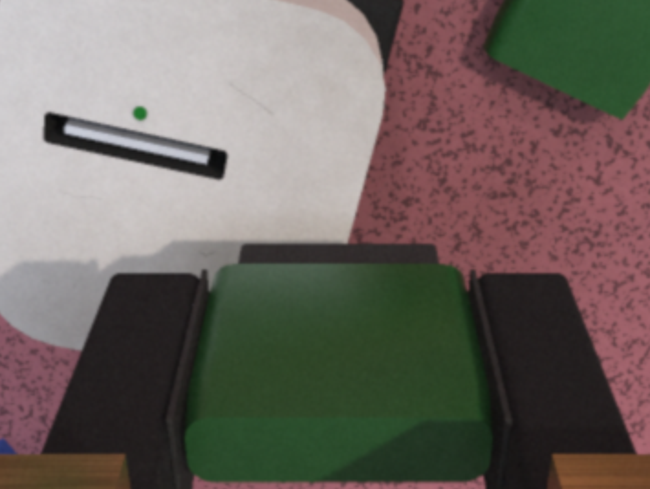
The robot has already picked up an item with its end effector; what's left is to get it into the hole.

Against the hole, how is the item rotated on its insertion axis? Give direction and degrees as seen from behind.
Anticlockwise 13.4°

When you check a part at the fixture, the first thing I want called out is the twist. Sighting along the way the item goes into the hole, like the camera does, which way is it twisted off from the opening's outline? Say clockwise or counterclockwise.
counterclockwise

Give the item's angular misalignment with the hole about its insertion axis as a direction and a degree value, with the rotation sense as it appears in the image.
anticlockwise 13.4 deg

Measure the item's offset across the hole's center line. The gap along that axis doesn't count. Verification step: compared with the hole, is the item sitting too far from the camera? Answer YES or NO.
YES

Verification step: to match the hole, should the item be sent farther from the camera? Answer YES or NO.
NO

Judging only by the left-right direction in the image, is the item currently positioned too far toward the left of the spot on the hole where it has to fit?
No

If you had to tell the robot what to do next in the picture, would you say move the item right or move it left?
I'd say move it left.

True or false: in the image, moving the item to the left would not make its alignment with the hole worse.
True
